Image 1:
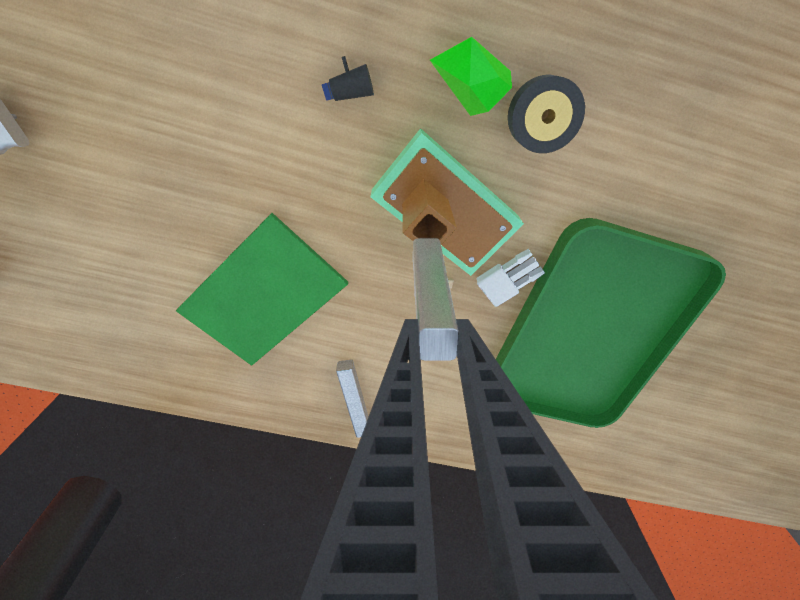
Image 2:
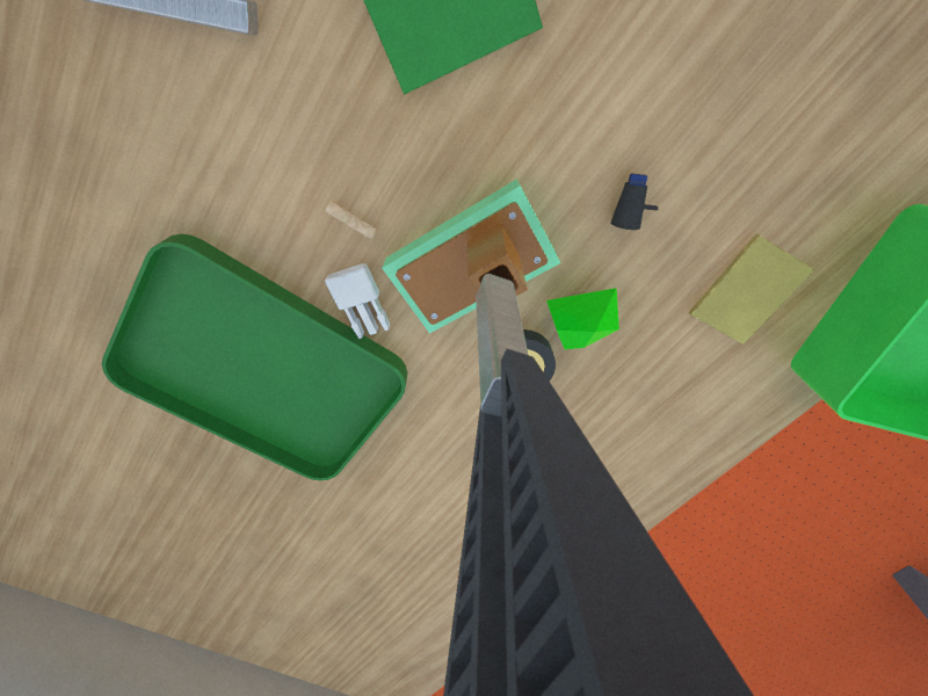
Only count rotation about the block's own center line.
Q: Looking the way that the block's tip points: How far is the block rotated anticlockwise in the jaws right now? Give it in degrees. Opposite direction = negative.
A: 0
